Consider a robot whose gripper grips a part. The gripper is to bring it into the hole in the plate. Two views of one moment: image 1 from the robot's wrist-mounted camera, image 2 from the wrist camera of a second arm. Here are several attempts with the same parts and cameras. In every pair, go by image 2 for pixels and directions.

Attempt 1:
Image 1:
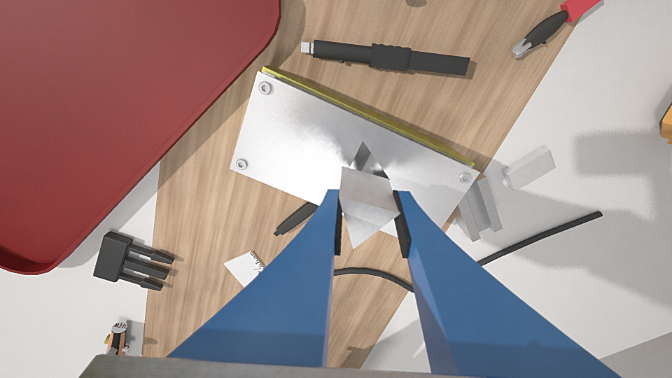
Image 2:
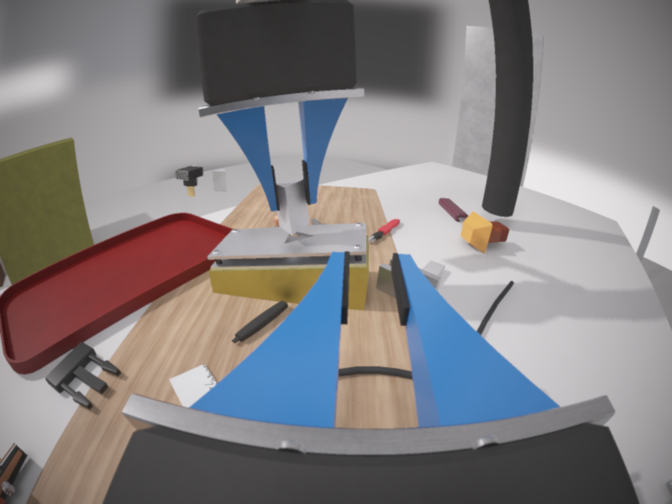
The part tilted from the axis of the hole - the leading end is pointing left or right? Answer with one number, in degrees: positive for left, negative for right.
0

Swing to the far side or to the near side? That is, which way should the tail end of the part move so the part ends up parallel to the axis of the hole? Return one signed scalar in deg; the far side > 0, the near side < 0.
0

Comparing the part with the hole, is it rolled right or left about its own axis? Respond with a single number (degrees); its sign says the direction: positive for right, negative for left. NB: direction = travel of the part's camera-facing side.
38
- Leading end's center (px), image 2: [293, 228]

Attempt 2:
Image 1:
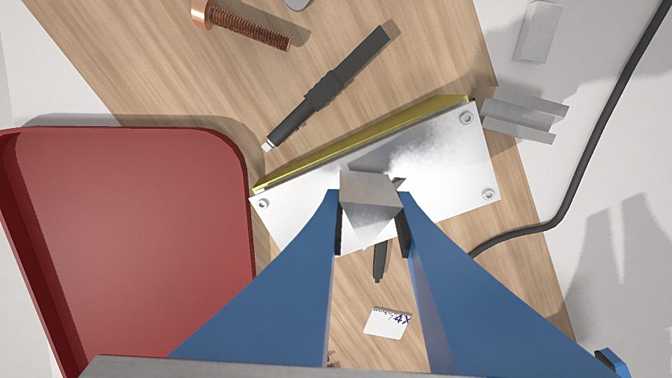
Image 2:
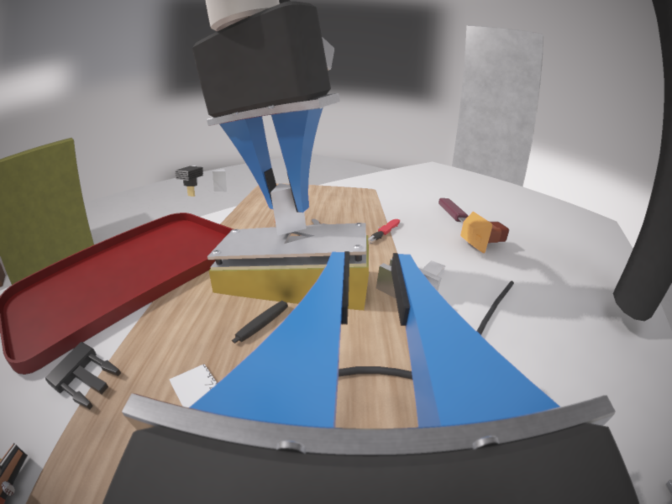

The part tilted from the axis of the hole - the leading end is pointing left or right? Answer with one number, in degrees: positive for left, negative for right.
1

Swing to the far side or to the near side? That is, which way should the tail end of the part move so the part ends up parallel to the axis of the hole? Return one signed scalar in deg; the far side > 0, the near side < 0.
2

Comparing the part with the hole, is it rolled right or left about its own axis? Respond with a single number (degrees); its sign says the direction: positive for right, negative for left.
0
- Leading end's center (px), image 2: [289, 229]

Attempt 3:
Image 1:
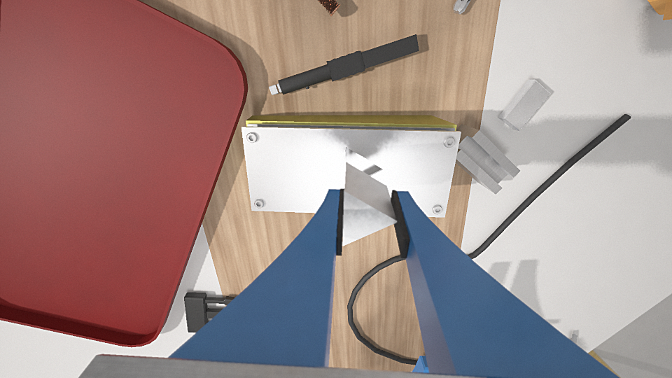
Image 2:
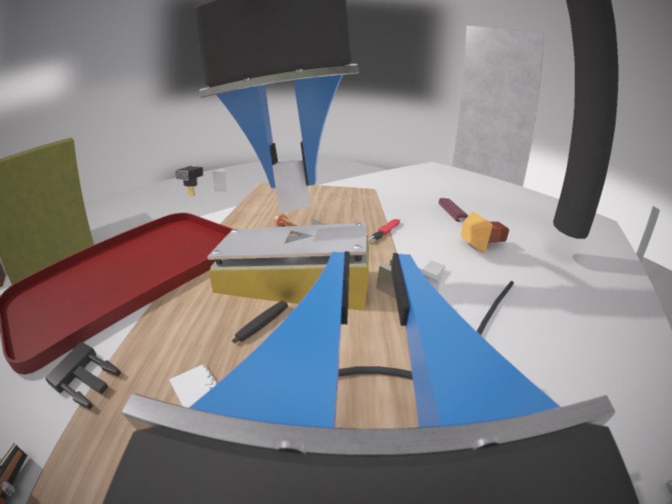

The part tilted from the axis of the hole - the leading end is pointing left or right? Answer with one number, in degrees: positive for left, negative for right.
0

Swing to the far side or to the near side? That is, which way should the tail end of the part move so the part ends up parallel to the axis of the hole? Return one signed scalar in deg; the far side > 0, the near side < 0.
0

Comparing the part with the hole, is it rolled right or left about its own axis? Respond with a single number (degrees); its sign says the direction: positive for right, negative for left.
0
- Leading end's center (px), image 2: [292, 207]

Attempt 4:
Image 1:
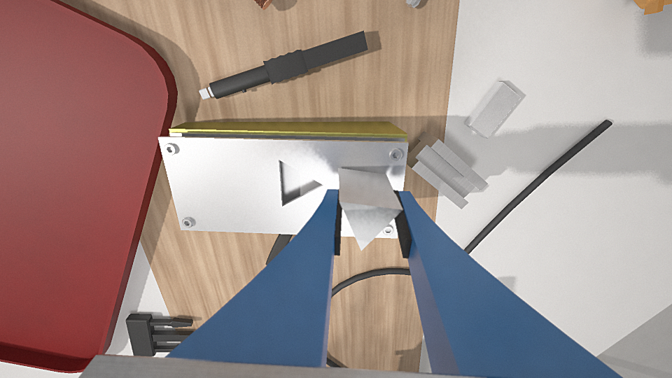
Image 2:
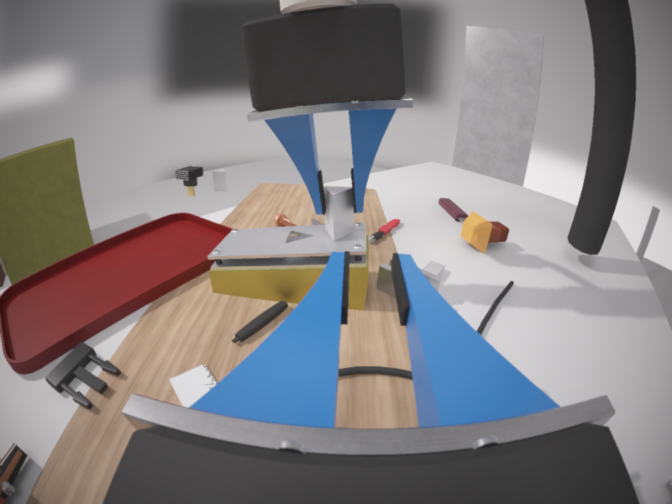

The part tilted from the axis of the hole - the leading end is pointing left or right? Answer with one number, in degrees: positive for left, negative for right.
3

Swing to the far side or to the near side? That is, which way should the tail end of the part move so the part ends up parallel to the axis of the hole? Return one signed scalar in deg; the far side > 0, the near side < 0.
2

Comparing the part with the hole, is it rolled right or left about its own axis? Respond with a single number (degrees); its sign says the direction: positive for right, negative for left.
22
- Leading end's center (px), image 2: [337, 233]

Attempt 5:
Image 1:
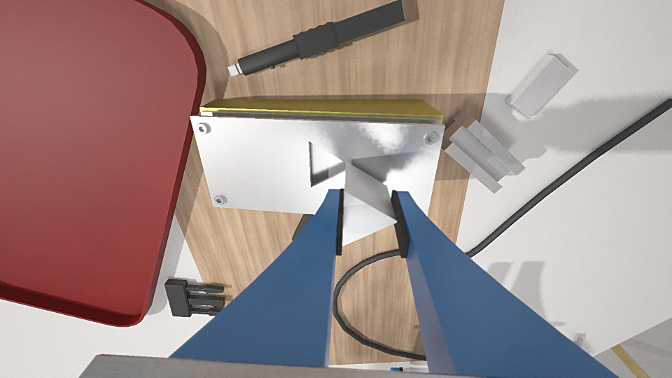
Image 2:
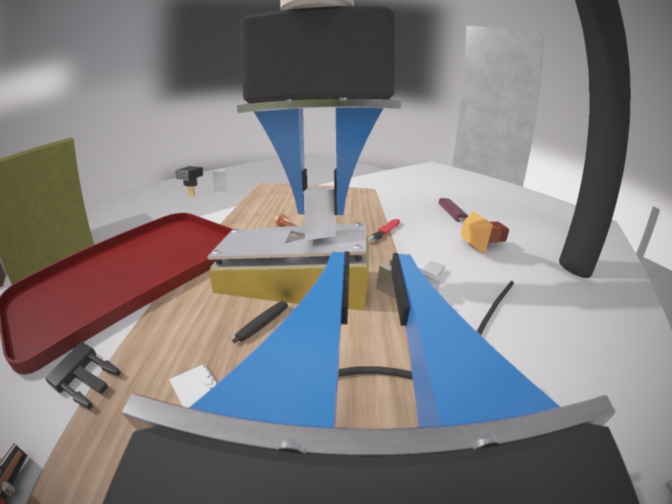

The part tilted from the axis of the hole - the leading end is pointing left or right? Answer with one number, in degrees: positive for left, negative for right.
5

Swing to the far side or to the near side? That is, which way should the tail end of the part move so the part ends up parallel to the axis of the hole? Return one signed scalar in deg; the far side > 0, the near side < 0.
-5

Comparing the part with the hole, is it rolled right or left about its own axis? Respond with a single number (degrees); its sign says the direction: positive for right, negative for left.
0
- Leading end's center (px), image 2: [317, 235]
